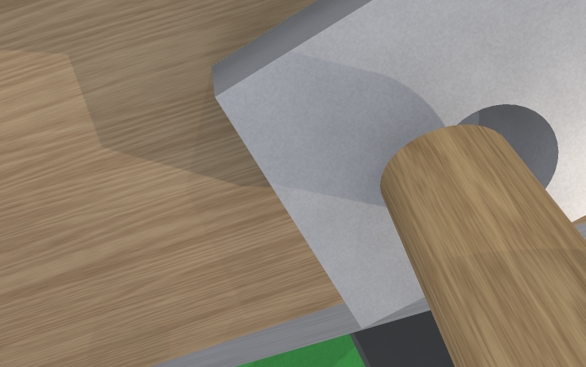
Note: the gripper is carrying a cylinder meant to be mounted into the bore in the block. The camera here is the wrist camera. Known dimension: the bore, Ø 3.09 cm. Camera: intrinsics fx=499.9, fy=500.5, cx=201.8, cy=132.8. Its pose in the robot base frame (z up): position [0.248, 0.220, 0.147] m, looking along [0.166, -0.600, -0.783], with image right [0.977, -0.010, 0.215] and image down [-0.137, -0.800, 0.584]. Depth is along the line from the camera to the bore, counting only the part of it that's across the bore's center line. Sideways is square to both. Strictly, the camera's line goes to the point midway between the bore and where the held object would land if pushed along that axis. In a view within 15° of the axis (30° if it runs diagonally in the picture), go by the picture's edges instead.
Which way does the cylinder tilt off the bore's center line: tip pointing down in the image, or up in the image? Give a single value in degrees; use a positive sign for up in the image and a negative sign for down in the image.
18
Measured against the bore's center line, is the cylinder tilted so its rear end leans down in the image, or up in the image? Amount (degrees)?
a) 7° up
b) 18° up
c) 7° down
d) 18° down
d
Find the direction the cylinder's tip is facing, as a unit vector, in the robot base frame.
[0.19, 0.02, -0.98]
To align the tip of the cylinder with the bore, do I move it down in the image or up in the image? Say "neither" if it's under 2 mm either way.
up
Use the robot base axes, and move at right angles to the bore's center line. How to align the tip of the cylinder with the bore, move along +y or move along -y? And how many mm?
+y, 0.3 mm
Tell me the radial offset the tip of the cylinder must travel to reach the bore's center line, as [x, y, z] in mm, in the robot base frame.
[16.1, 0.3, 3.4]
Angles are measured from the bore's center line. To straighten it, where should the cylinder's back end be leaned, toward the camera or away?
It should be leaned toward the camera.
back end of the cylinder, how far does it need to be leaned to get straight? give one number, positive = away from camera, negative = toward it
-14°
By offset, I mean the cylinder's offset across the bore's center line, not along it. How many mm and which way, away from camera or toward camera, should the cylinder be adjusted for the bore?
13.6 mm away from the camera.
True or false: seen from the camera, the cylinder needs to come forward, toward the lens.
False
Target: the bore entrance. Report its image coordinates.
(496, 163)
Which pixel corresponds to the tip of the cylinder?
(444, 175)
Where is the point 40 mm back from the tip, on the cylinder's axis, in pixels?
(534, 328)
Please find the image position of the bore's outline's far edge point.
(541, 193)
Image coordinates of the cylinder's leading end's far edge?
(486, 197)
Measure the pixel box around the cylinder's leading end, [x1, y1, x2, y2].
[380, 124, 511, 218]
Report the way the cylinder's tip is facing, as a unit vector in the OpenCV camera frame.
[-0.02, -0.62, 0.79]
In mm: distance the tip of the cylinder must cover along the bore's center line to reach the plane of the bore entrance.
7.0 mm
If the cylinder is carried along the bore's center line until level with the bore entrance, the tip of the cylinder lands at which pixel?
(431, 165)
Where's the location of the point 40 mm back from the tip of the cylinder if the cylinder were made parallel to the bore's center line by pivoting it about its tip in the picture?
(556, 261)
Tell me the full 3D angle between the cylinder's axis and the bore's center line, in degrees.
22°
